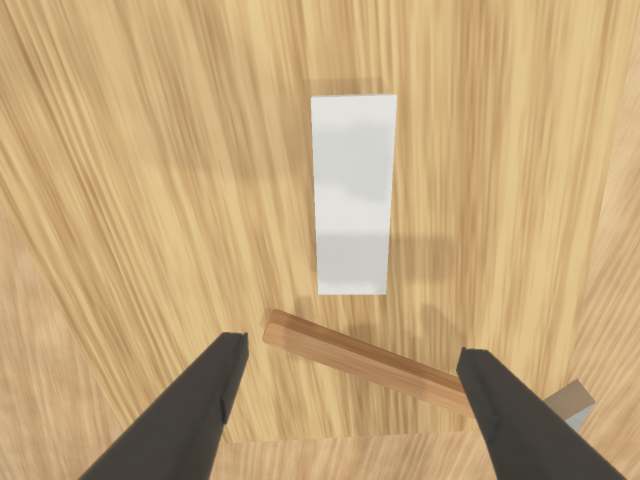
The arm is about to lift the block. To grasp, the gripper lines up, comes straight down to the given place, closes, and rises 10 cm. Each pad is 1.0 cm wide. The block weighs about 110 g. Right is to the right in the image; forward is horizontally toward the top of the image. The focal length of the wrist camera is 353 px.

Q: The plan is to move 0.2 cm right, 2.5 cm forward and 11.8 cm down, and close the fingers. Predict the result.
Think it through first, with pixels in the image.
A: Open fingertips: (294, 176) and (407, 183)
Their height above the table: 0.8 cm
Way in: clear.
The fingers overlap it by 1.7 cm from their tips.
Width at the pads: 4.2 cm
Once gripped, the pads press on it about 5° from head-on.
Weight: about 110 g
Center of mass: (351, 200), 1.1 cm horizontally from the middle of where it's gripped
The pads can hold that.
Answer: It's held firmly, and lifts cleanly.
